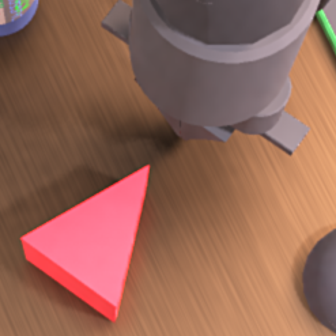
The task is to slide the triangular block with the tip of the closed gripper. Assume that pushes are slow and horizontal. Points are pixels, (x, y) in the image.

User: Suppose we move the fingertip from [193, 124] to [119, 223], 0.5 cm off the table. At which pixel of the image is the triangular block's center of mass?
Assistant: [95, 247]

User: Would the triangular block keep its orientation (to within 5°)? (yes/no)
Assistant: yes
